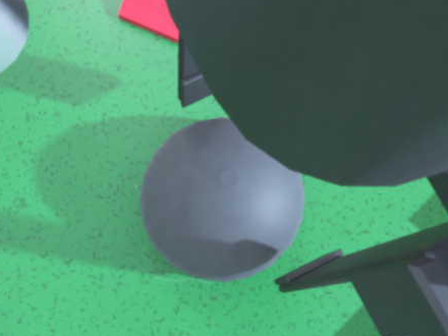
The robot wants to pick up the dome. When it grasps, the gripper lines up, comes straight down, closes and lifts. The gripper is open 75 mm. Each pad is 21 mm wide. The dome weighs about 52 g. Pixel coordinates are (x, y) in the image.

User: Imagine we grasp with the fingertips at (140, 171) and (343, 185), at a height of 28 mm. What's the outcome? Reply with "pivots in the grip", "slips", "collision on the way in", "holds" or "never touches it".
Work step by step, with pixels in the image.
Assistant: Way in: clear.
The fingers overlap it by 6 mm from their tips.
They meet a corner or a slope.
That's too steep for friction to hold.
Answer: slips
